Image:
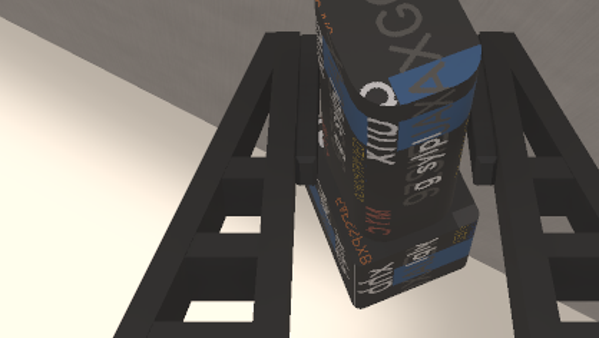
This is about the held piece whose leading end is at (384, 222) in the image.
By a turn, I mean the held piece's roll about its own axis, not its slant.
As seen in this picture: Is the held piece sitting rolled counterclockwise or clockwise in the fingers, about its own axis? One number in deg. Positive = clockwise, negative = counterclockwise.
-21.7
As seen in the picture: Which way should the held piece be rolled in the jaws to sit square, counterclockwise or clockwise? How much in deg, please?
clockwise, 21.7 degrees
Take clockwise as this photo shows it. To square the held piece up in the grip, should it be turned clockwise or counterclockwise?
clockwise
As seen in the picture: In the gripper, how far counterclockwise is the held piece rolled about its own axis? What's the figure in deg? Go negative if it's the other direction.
21.7
